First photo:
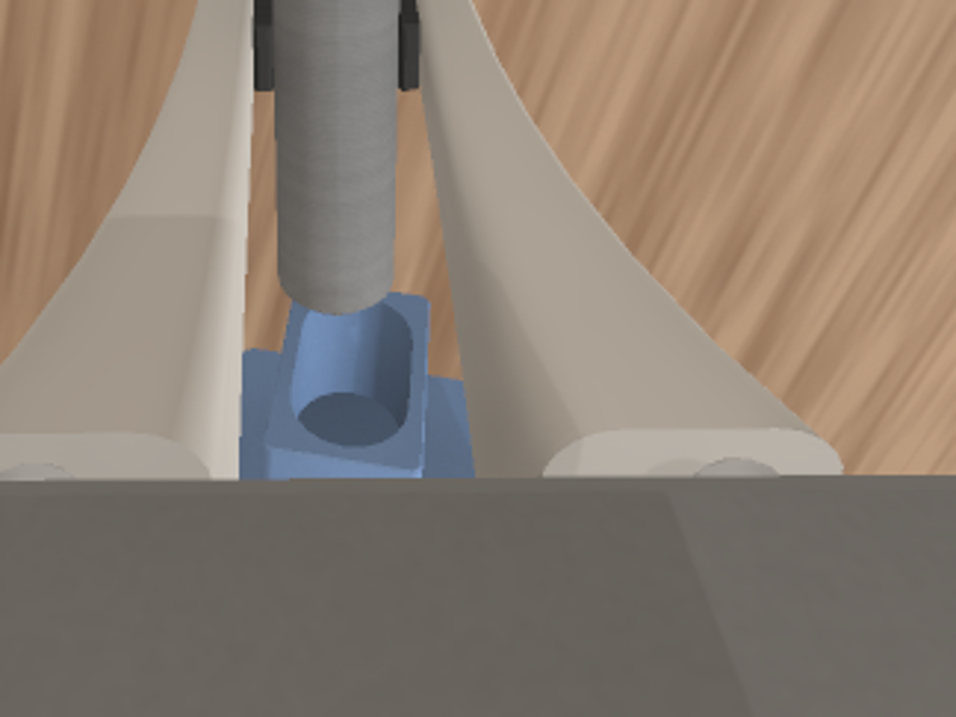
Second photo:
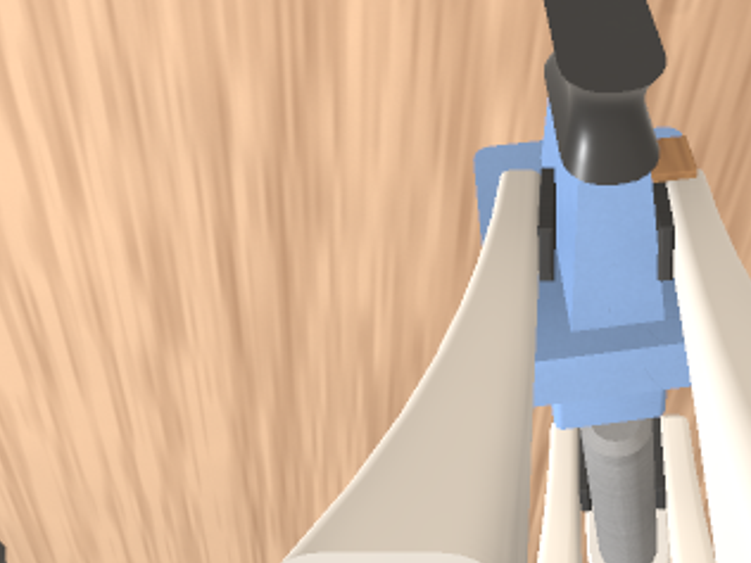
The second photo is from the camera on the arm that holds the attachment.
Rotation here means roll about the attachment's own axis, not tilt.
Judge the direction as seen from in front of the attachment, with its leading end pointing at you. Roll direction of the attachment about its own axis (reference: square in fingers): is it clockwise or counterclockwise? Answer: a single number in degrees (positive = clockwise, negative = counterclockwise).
8
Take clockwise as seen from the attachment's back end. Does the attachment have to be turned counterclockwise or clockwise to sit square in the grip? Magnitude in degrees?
8 degrees clockwise
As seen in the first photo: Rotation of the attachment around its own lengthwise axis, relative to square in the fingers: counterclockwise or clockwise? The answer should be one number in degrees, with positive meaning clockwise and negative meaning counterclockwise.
8
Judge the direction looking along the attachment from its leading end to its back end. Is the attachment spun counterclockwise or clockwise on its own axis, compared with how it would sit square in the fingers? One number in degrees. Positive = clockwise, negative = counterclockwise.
8
